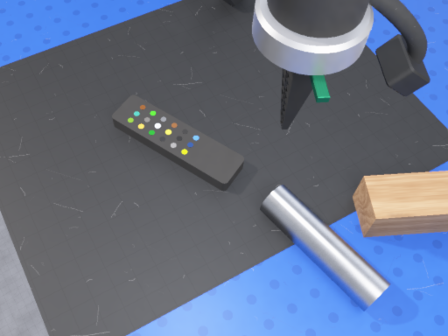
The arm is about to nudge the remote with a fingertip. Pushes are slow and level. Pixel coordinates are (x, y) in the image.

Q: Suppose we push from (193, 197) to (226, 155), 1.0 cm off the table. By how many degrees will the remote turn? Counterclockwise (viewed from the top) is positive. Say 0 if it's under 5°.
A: 24
